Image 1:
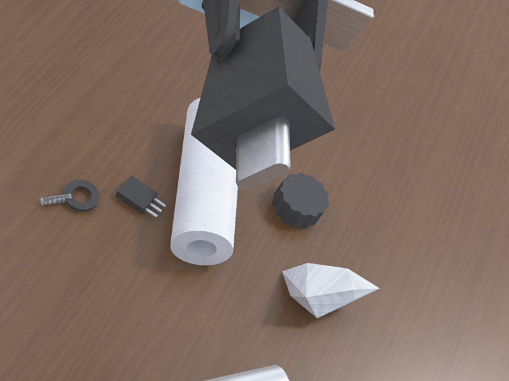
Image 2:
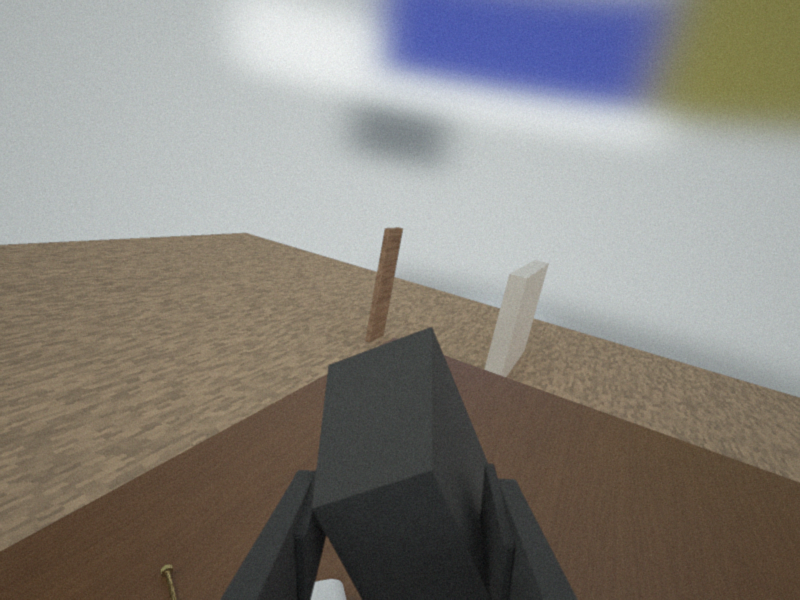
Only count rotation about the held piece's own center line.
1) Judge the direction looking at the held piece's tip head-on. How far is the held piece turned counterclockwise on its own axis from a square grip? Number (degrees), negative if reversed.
-23.6
